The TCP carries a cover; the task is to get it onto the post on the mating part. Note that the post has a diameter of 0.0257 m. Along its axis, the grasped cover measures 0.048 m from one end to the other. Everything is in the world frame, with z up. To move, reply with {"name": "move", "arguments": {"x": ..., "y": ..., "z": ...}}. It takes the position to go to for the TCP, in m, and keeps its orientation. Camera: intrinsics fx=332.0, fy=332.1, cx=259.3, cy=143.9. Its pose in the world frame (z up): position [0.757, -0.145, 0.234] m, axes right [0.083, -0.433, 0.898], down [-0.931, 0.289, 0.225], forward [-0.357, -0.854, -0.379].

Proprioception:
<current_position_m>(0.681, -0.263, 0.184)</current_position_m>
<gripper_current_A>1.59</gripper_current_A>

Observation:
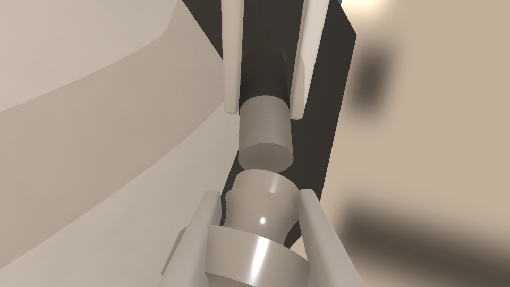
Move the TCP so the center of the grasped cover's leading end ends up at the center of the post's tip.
{"name": "move", "arguments": {"x": 0.690, "y": -0.272, "z": 0.178}}
